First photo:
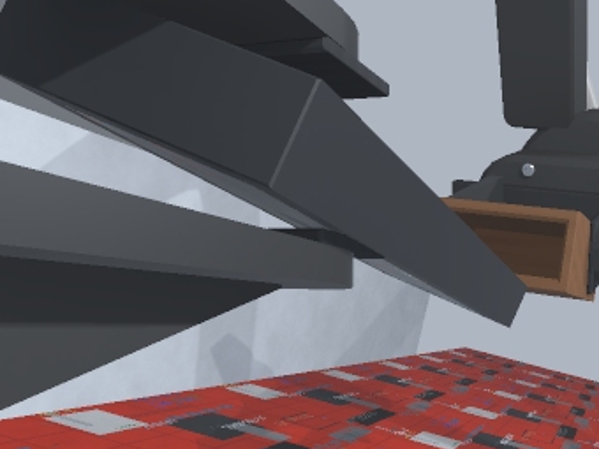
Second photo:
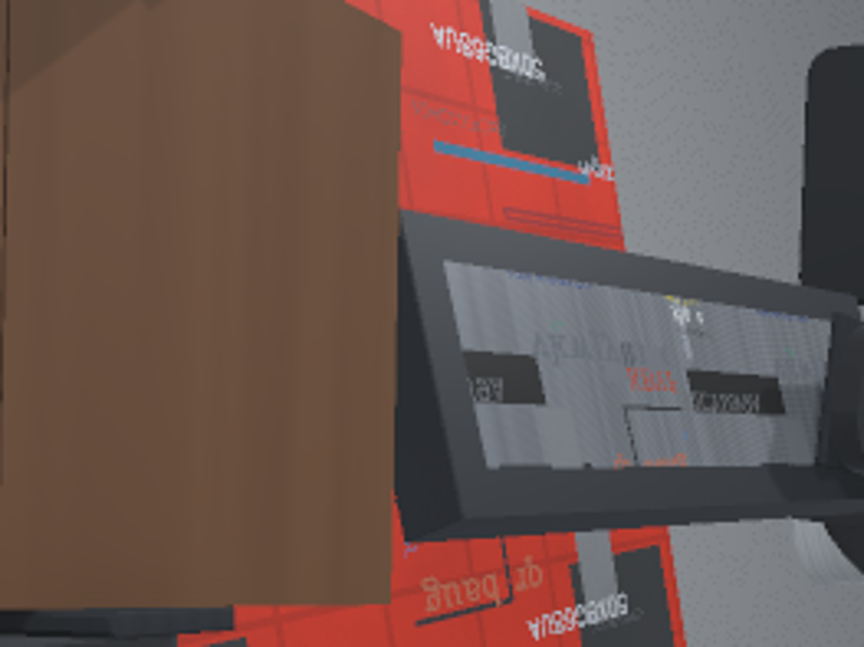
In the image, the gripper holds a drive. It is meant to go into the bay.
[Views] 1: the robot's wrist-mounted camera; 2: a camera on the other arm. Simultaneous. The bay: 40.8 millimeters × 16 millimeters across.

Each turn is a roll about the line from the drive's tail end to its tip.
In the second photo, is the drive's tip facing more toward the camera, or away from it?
Toward
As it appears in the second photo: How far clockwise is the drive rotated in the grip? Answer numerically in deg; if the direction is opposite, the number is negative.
-21
